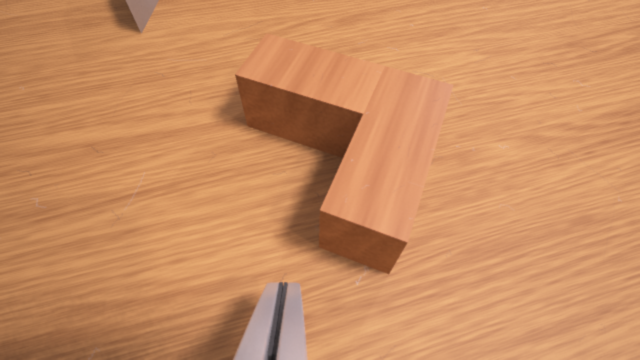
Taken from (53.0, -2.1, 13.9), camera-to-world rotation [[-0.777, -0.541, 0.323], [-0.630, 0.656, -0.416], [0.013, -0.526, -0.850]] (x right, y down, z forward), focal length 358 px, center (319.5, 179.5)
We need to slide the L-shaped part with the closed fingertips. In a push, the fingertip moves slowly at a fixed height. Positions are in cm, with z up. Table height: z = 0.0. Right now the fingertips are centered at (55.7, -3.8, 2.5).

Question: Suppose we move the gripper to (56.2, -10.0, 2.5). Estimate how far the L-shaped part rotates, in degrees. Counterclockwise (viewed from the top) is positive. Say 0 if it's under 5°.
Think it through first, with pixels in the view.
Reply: The push goes from (283, 287) to (380, 155).
In the view, it goes mostly up.
The center of mass is at (352, 134). Projected to the push's height, it's at (353, 121).
The push's line passes right of the center of mass.
Pushing up, right of the center of mass, turns it counterclockwise.
Answer: 20

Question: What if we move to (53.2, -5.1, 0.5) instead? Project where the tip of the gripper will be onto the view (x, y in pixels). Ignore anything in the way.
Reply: (363, 318)
